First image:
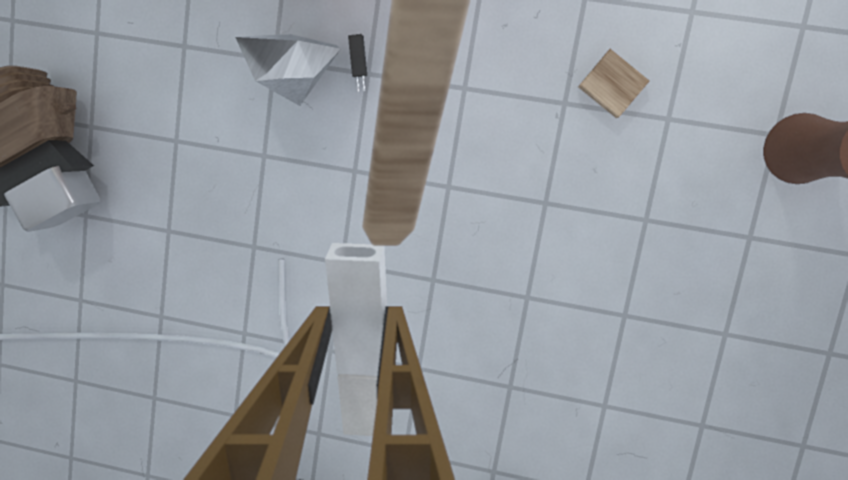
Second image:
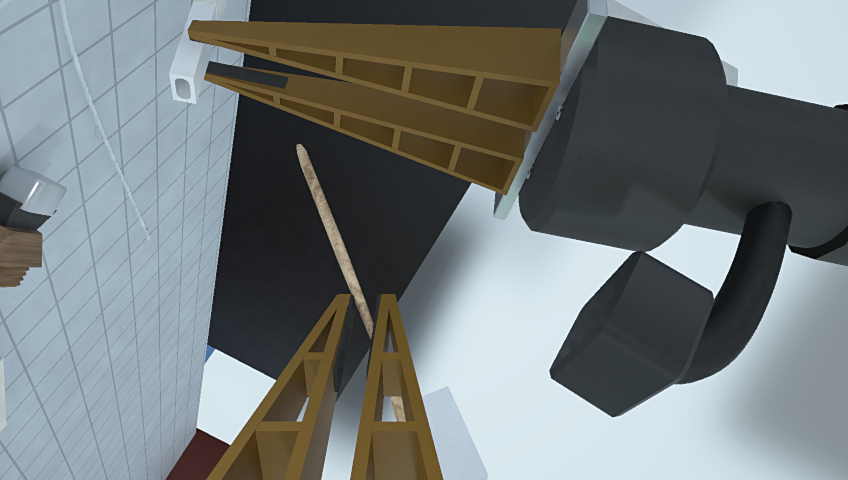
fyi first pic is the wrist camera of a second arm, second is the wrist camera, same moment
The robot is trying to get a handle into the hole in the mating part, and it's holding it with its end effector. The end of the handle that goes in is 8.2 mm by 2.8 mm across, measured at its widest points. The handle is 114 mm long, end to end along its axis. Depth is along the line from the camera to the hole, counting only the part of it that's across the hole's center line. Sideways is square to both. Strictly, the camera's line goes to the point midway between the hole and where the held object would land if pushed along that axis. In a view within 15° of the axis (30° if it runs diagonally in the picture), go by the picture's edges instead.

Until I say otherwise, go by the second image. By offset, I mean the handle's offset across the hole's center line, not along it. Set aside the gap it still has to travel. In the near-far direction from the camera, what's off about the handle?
It's too near the camera.
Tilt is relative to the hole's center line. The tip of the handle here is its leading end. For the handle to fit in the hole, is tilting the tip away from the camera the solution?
No
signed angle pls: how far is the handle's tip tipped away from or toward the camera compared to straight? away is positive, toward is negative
+16°
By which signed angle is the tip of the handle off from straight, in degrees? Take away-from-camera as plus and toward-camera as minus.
+16°
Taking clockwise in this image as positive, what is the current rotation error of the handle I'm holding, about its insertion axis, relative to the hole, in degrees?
-15°
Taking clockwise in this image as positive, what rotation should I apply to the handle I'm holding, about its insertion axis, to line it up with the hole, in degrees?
+15°
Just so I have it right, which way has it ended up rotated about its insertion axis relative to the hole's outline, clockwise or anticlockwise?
Anticlockwise
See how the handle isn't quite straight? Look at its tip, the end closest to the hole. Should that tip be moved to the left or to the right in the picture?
Right
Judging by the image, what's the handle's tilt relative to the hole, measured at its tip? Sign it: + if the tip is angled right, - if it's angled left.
-19°
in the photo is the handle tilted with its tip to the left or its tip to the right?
left
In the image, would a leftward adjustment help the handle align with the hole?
Yes
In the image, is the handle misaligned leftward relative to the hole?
No
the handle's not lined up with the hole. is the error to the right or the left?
to the right
